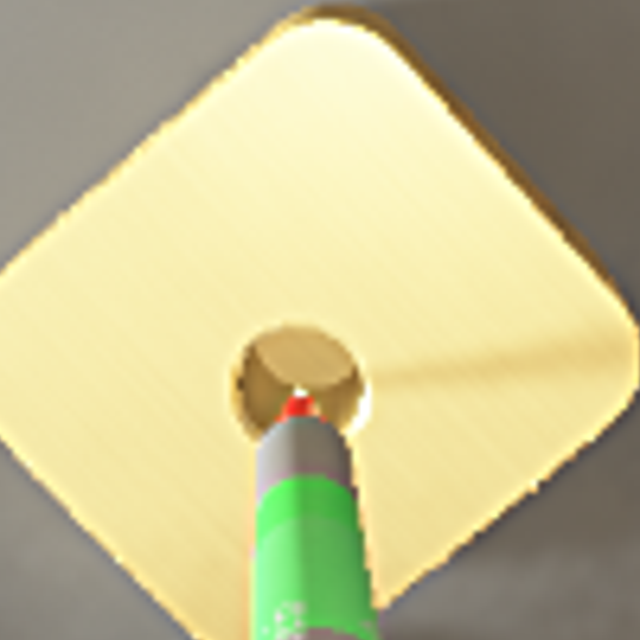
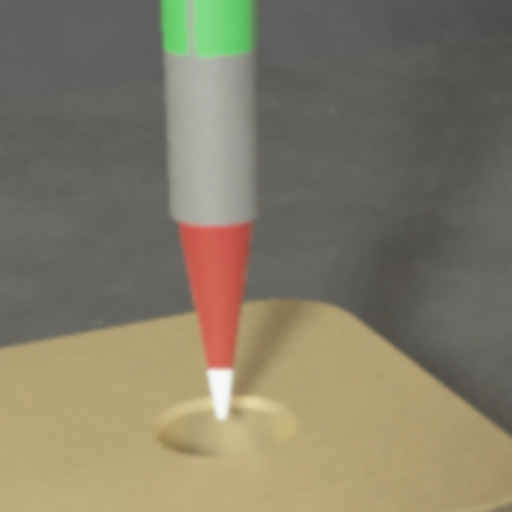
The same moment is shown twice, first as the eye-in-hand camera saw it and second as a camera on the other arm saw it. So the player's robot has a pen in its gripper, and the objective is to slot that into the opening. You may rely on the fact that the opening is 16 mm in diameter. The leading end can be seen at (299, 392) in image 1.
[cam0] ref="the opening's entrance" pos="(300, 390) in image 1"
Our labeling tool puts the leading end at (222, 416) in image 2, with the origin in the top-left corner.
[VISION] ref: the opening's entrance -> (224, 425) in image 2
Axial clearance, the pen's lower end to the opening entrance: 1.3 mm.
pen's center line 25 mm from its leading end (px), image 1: (304, 459)
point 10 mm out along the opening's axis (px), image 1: (296, 415)
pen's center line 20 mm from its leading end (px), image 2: (217, 256)
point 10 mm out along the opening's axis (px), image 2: (219, 349)
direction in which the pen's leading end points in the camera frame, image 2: [0.00, 0.92, 0.39]
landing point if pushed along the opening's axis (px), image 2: (222, 425)
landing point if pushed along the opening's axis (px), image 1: (300, 389)
